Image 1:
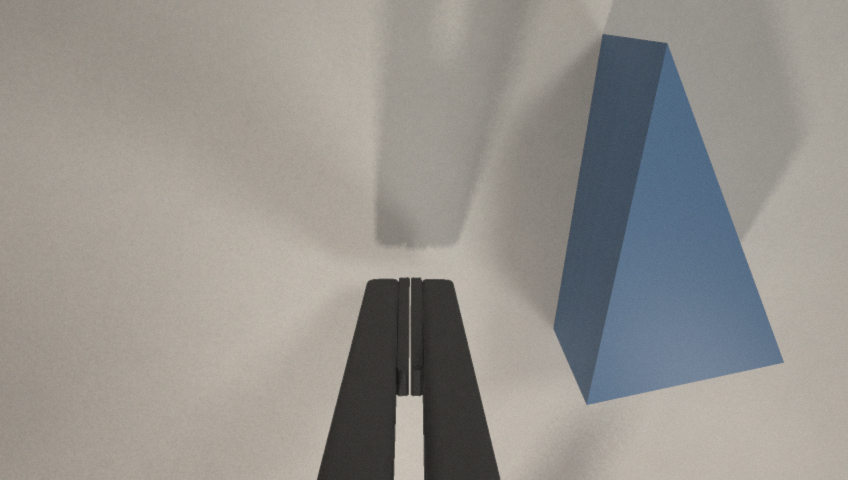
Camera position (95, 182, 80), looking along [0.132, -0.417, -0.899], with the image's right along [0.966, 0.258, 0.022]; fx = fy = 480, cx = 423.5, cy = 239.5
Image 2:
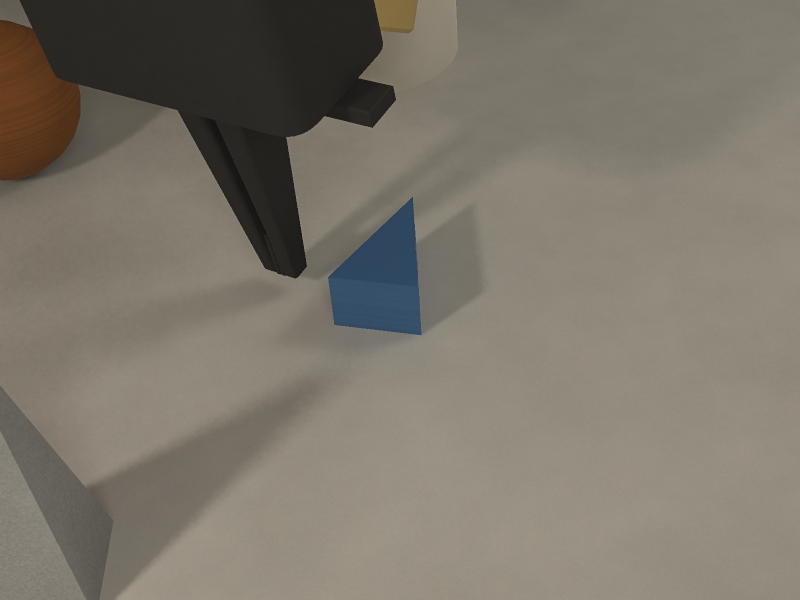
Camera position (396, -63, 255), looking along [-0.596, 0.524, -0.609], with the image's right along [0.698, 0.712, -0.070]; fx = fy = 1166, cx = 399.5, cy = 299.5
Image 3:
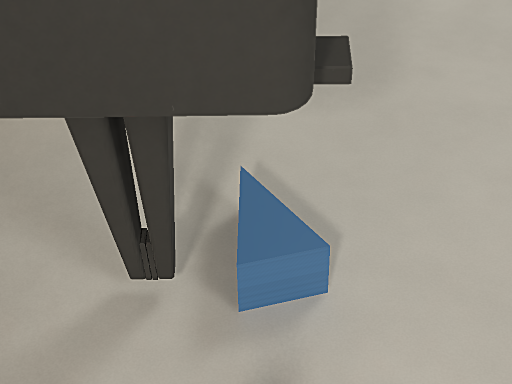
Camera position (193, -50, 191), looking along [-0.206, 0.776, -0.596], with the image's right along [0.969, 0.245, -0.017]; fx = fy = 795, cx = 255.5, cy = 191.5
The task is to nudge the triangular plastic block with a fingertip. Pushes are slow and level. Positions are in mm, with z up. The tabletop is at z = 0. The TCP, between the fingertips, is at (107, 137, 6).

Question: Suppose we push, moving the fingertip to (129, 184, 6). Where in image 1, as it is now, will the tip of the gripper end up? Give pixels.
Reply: (638, 57)

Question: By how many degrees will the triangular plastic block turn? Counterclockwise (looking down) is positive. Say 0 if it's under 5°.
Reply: -21
